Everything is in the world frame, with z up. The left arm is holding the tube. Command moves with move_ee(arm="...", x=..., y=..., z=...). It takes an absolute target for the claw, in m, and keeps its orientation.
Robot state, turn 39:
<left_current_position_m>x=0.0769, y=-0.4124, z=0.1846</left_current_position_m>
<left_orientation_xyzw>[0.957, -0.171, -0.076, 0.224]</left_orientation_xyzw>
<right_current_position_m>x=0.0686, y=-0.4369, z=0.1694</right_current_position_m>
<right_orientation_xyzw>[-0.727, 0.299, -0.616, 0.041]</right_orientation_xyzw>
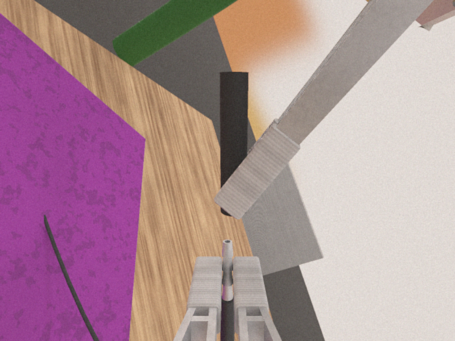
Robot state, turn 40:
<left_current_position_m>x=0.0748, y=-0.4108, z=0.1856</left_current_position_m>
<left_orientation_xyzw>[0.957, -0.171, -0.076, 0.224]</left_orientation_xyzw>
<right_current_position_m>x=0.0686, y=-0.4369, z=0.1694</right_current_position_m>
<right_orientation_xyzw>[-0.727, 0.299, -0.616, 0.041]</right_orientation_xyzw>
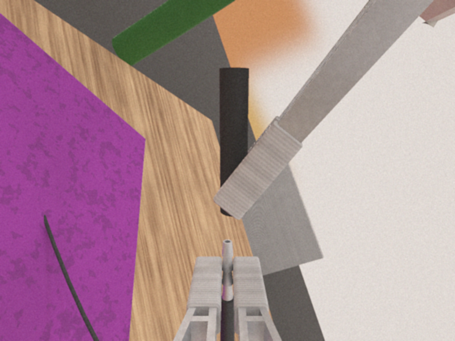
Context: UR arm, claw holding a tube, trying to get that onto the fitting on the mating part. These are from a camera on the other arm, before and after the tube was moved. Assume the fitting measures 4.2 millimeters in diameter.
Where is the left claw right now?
x=0.0748, y=-0.4108, z=0.1856

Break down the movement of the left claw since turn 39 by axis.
x=-0.0021, y=0.0016, z=0.0010

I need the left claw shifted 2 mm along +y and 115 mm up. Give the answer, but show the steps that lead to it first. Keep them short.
Now at x=0.0748, y=-0.4108, z=0.1856
Move by x=0.0000, y=0.0020, z=0.1150
x: 0.0748 + 0.0000 = 0.0748
y: -0.4108 + 0.0020 = -0.4088
z: 0.1856 + 0.1150 = 0.3006
Final answer: move_ee(arm="left", x=0.0748, y=-0.4088, z=0.3006)
